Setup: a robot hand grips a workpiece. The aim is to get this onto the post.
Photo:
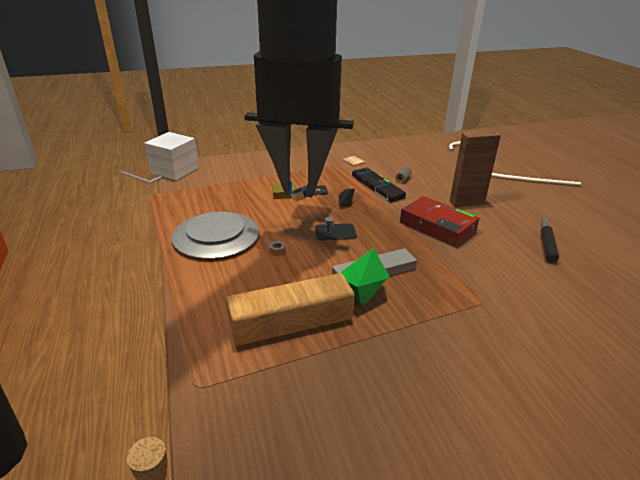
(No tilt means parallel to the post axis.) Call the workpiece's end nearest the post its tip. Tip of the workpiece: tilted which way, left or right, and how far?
19° to the right
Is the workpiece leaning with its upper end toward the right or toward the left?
Its upper end is leaning toward the left.
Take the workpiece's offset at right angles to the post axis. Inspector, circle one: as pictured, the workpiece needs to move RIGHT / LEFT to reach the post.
Right
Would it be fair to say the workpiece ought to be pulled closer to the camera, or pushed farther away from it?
pushed
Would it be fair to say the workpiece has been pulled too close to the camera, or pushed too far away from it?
pulled
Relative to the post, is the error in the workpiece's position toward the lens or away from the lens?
Toward the lens
